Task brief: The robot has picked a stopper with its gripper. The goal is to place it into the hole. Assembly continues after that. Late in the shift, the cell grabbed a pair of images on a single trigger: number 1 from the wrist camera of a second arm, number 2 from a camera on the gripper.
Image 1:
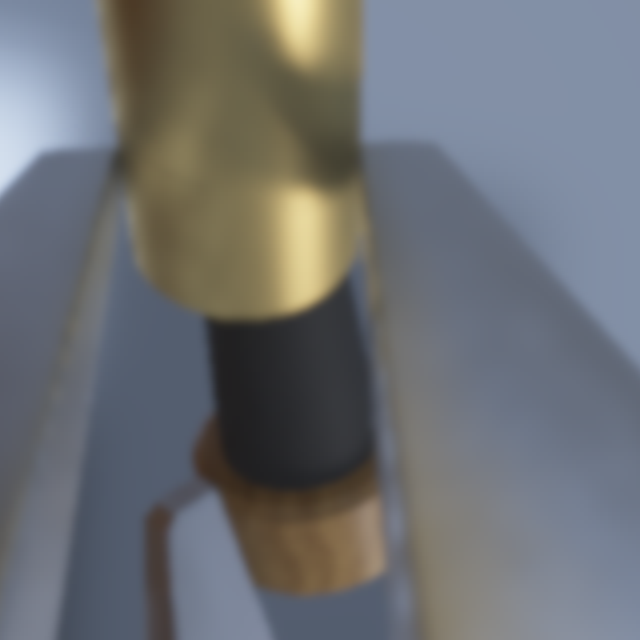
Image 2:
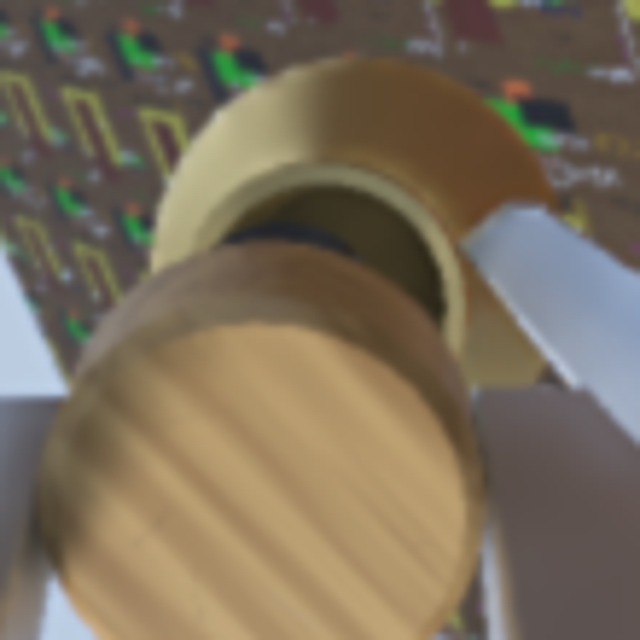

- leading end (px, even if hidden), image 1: (272, 267)
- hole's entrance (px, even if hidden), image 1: (246, 236)
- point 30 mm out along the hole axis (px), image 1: (259, 451)
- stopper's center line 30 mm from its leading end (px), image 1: (314, 518)
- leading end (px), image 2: (282, 323)
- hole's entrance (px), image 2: (322, 308)
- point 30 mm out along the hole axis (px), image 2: (282, 350)
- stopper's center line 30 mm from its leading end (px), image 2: (261, 519)
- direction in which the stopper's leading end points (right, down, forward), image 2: [0.00, -0.39, 0.92]
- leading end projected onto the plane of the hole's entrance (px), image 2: (288, 318)
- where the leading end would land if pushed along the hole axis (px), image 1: (270, 228)

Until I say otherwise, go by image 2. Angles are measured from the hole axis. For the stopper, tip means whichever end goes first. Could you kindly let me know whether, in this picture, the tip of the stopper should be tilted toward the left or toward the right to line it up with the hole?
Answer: The tip should be tilted toward the right.

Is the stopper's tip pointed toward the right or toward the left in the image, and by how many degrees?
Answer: Toward the left, 2.8°

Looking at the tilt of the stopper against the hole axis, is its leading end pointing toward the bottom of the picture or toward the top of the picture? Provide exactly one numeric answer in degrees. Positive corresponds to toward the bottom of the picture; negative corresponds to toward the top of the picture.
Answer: -13.0

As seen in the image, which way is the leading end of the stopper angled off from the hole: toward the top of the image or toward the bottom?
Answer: top

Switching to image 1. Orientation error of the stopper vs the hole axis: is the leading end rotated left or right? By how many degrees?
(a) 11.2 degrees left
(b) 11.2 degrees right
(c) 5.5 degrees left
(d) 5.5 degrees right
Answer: c
